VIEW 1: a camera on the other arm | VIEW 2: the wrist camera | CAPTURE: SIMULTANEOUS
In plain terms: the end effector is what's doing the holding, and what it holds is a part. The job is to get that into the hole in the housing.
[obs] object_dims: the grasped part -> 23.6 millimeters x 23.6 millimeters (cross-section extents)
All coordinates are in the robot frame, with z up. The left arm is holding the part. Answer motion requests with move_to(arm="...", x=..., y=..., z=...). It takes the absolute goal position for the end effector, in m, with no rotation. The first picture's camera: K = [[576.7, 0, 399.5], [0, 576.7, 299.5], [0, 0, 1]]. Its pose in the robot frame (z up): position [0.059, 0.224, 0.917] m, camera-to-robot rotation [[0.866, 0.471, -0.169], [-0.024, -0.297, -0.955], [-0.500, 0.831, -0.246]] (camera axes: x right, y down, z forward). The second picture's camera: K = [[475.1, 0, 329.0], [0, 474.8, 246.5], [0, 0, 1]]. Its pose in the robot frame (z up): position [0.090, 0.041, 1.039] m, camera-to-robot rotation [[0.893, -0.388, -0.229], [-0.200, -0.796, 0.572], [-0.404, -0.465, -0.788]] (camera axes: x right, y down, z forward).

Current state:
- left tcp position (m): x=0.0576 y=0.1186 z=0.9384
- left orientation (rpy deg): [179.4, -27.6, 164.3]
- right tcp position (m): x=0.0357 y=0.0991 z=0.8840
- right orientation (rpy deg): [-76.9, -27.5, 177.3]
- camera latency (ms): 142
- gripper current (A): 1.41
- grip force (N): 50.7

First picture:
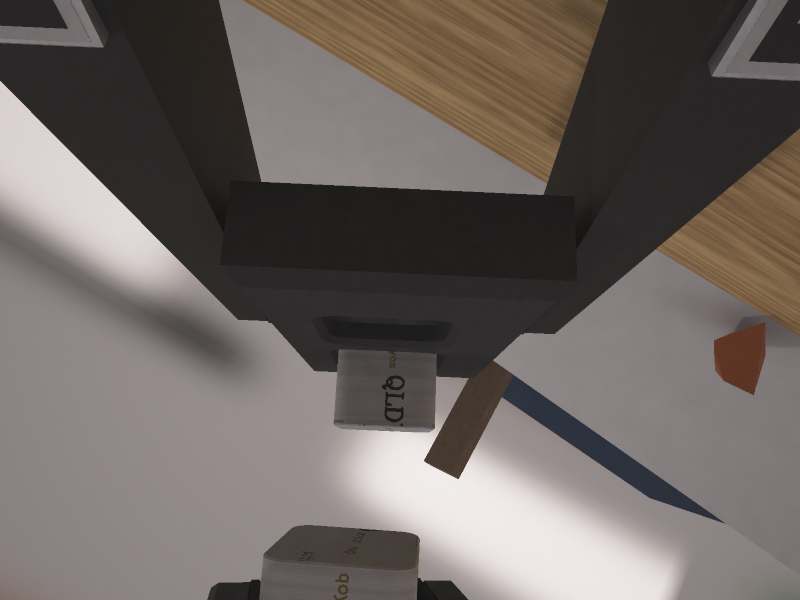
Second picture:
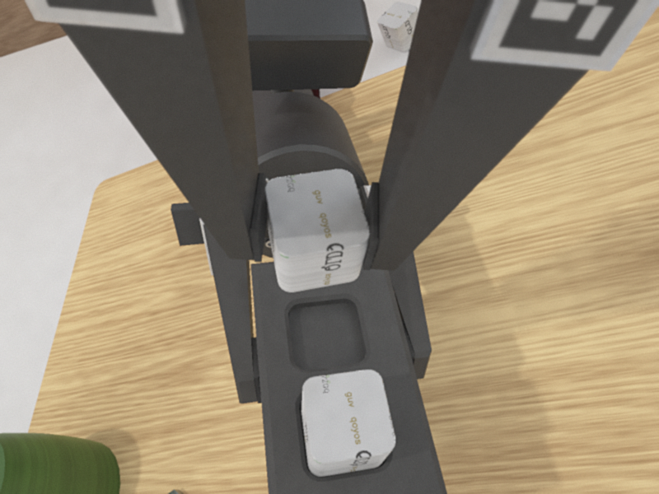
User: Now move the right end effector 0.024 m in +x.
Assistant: move_to(arm="right", x=0.0597, y=0.0991, z=0.8840)

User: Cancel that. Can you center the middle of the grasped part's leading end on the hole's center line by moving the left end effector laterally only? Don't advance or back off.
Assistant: move_to(arm="left", x=0.0612, y=0.1095, z=0.9362)

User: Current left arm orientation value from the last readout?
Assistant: [179.4, -27.6, 164.3]
